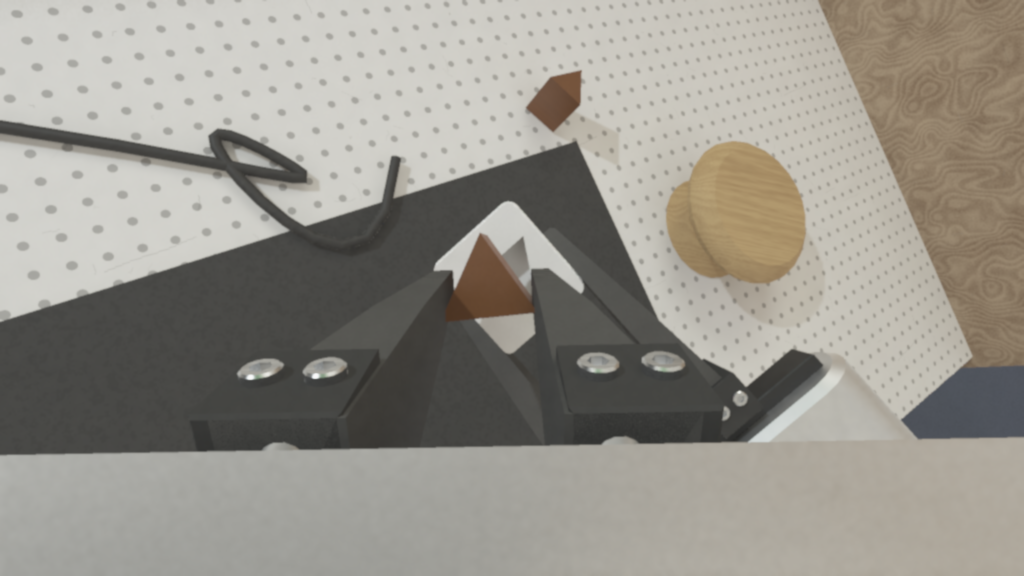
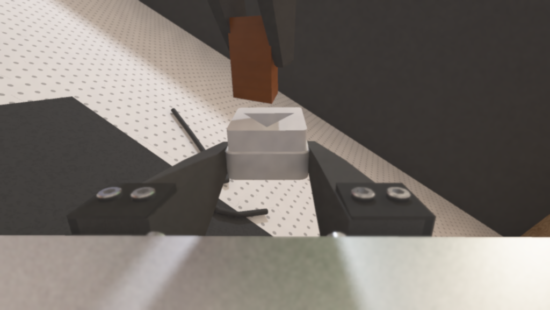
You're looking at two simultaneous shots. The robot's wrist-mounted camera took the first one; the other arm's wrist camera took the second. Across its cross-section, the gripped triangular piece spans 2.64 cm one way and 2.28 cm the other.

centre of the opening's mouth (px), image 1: (508, 279)
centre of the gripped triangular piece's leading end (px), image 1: (492, 279)
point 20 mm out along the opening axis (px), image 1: (508, 283)
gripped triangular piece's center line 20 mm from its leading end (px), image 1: (489, 284)
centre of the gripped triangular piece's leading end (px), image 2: (260, 98)
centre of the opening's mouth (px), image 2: (268, 117)
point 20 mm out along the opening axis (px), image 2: (267, 78)
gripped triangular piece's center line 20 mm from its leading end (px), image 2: (259, 58)
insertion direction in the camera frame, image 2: [0.01, 0.91, 0.41]
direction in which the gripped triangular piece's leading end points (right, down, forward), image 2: [0.01, 0.91, 0.41]
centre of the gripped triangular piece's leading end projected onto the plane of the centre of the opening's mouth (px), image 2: (261, 115)
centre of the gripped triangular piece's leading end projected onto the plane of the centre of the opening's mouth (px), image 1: (493, 277)
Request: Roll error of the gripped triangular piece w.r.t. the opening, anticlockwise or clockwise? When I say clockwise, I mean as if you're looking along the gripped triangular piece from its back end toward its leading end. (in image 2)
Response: anticlockwise
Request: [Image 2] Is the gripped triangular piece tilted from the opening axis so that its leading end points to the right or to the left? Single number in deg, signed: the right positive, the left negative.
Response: 0.0
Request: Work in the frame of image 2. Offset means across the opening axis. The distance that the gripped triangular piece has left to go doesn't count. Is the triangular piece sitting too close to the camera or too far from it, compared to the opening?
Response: Too far
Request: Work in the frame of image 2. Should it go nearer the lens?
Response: Yes
